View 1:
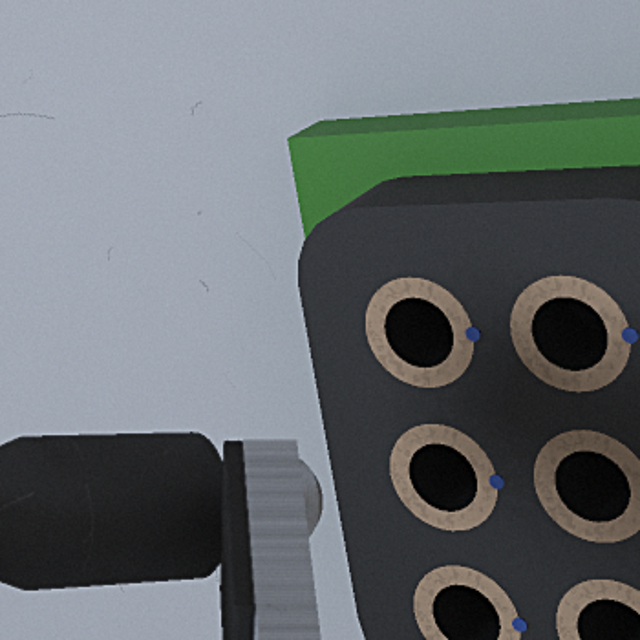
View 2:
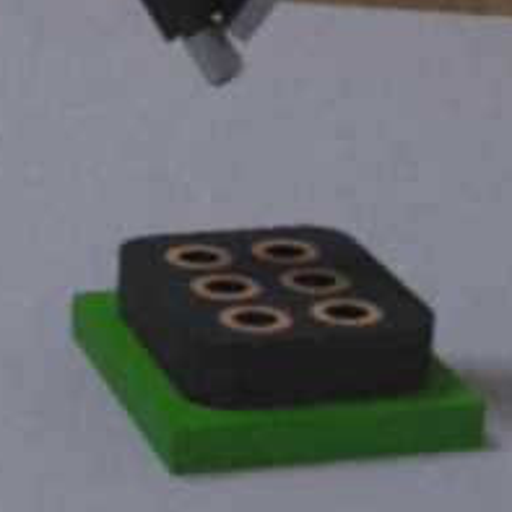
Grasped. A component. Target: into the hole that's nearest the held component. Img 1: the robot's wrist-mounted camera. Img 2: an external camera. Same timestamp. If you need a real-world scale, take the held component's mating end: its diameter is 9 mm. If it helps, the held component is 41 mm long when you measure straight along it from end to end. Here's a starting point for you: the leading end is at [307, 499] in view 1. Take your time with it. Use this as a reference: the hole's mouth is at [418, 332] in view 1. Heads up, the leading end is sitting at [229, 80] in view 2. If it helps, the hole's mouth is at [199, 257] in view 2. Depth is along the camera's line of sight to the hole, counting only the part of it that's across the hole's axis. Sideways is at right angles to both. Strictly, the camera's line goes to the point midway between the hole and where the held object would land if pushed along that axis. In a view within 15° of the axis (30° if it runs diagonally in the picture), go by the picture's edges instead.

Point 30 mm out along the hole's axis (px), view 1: [315, 421]
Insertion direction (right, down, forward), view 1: [0.53, -0.25, 0.81]
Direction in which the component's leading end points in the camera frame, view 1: [0.89, 0.06, 0.46]
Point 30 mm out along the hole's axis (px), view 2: [203, 128]
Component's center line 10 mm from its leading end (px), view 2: [205, 40]
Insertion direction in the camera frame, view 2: [-0.02, 0.94, 0.35]
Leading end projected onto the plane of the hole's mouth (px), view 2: [222, 261]
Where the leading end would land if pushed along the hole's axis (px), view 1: [453, 362]
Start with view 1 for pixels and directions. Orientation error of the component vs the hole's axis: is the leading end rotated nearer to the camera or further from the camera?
Nearer
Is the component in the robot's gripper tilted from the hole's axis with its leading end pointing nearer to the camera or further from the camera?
Nearer
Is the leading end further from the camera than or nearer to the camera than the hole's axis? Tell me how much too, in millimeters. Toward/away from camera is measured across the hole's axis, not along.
0.9 mm nearer
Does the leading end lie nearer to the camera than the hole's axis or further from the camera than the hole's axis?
Nearer
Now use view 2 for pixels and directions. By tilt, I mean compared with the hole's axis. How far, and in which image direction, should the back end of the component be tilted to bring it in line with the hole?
33° to the right
